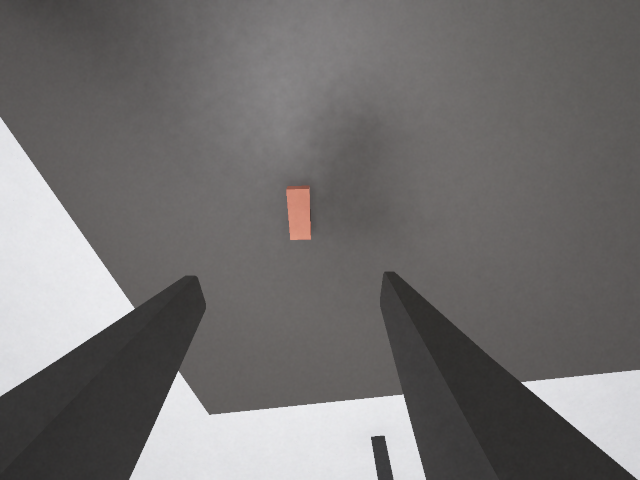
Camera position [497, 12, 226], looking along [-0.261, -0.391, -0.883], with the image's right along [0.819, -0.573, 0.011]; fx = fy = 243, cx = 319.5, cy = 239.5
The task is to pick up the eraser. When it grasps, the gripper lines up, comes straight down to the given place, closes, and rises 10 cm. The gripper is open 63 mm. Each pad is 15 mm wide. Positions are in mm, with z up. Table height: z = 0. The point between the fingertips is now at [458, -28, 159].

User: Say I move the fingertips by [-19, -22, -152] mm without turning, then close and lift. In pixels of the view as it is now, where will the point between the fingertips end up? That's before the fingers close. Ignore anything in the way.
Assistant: [304, 210]

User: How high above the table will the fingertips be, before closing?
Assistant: 7 mm

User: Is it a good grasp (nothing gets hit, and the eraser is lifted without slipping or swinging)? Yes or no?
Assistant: Yes
